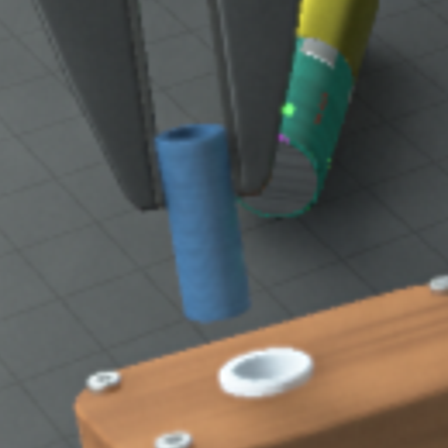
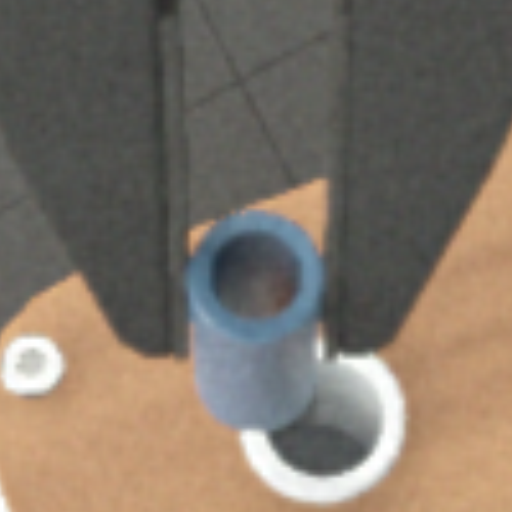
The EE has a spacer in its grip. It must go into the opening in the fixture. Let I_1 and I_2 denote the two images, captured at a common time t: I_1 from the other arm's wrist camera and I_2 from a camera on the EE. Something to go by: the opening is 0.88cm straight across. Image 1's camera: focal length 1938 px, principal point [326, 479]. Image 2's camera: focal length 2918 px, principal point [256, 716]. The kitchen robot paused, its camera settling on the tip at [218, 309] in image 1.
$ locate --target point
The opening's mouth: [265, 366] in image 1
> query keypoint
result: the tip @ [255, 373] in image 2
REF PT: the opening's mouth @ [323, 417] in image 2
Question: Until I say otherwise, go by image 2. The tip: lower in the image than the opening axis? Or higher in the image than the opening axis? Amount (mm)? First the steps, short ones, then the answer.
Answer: Tip at [255, 373], opening at [323, 417]
Gap along the axis ≈ 8.0 mm
Pushed straight in, it lands at [255, 403]
Its miss has a component of 14.0 px up in the image
Scale that way ≈ 13.68 px/mm
Offset = 14.0 / 13.68 = 1.0 mm
=> Higher, 1.0 mm
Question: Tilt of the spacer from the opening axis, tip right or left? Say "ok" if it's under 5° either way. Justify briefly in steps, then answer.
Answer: Tip at [255, 373]
20 mm back along its center line: [255, 287]
If it were straight, that would be at [255, 287]
The difference has a component of 0.0 px right
At about 16.21 px/mm, that's 0.0 / 16.21 = 0.0 mm
Its tail end leans asin(0.0 / 20) = 0° that way
=> ok
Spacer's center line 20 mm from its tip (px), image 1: [193, 153]
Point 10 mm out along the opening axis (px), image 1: [254, 291]
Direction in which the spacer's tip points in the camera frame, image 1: [0.13, 0.90, 0.42]
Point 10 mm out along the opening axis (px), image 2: [327, 380]
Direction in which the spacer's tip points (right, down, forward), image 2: [0.00, 0.15, 0.99]
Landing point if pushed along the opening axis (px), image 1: [227, 368]
